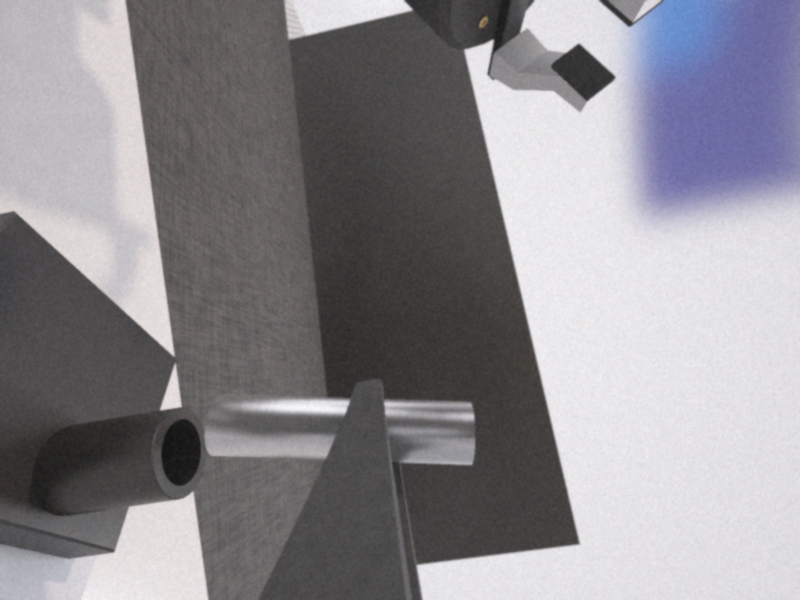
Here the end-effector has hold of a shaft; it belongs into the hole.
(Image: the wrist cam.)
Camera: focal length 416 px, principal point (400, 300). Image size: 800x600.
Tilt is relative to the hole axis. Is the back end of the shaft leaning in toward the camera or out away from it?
away
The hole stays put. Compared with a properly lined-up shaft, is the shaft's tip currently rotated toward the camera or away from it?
The tip is rotated 6.6° toward the camera.
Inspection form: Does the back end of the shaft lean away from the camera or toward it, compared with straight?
The back end leans 6.6° away from the camera.
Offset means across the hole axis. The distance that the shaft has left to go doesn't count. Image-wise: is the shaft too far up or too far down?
Too far up
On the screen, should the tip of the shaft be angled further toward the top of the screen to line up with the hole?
No
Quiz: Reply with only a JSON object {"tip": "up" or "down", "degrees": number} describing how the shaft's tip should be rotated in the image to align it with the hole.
{"tip": "down", "degrees": 10.5}
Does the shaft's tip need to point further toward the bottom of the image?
Yes
